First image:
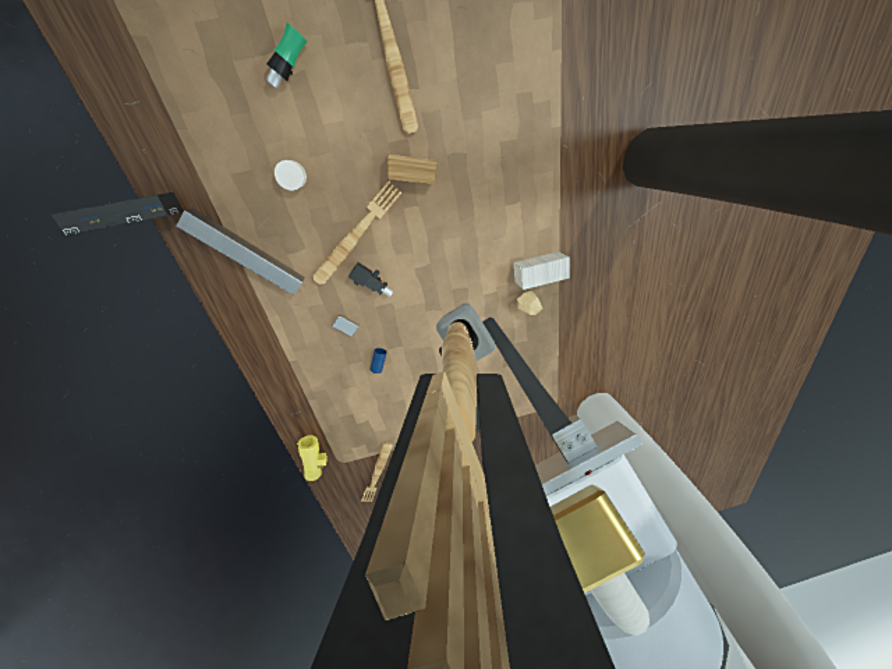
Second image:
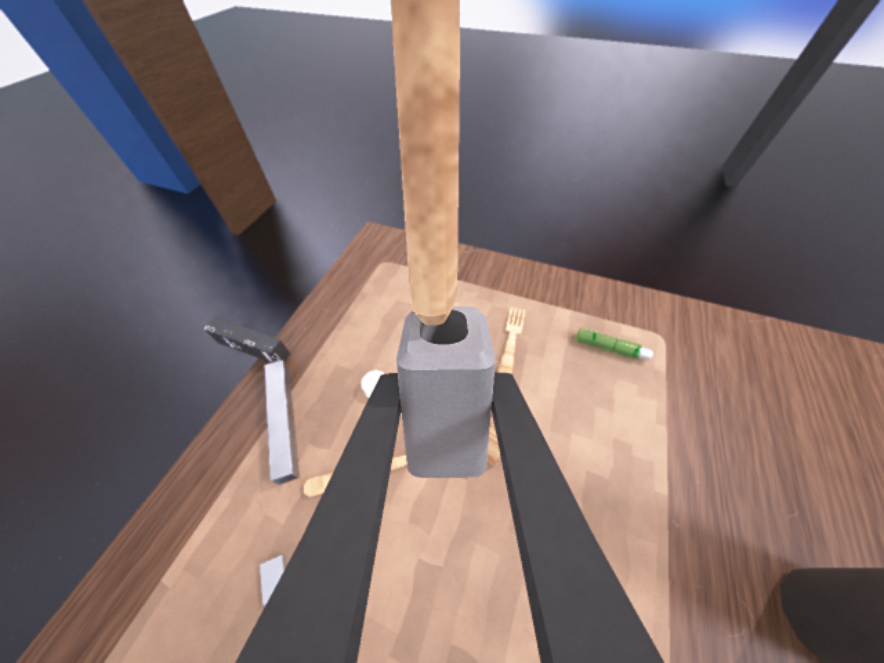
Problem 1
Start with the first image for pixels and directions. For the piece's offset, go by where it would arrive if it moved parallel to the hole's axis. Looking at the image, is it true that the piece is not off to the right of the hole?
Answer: Yes
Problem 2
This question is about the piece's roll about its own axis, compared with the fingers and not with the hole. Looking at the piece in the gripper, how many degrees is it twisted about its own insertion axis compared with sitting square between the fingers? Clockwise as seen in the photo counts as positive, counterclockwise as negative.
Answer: -19.9°
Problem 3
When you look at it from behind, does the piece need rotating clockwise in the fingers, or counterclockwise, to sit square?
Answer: clockwise
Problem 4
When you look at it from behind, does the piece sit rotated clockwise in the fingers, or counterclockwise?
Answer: counterclockwise
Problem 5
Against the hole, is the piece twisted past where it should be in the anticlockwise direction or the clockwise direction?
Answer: clockwise
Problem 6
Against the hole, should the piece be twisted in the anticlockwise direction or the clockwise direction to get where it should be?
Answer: anticlockwise
